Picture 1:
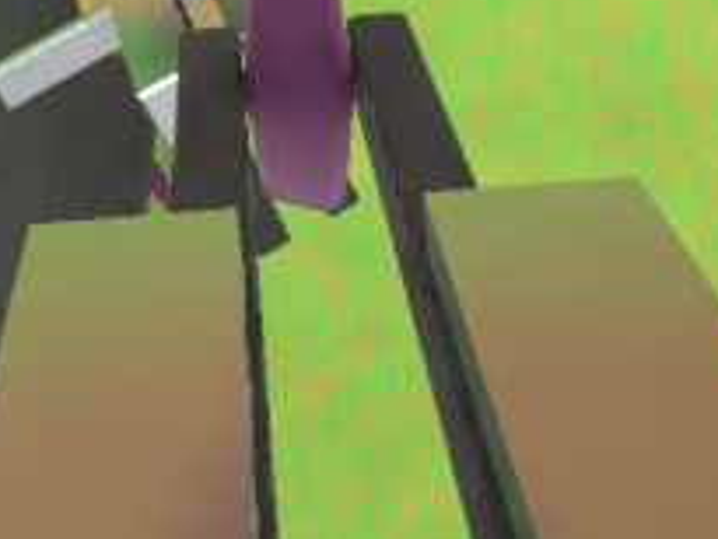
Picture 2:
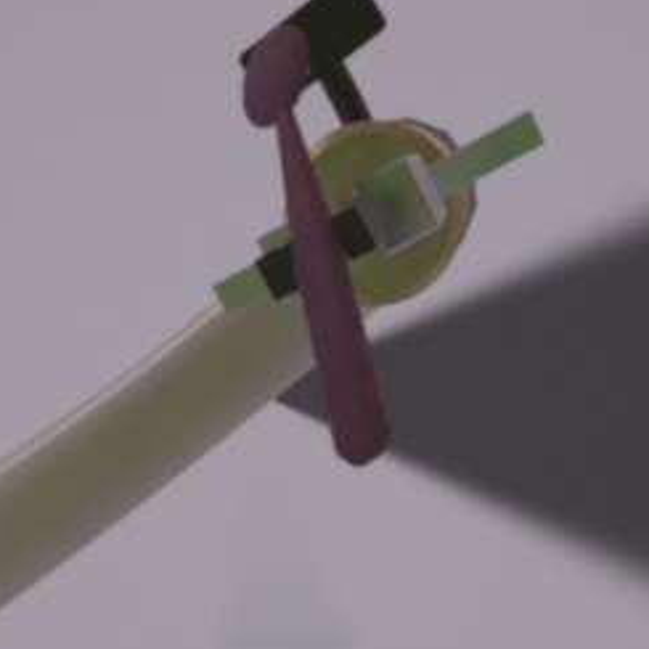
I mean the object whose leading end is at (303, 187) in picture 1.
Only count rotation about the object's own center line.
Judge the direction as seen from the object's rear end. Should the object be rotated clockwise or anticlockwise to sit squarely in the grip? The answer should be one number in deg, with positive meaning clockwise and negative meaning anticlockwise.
-16
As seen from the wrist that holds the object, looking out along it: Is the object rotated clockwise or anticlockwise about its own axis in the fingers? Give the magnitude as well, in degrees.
16° clockwise
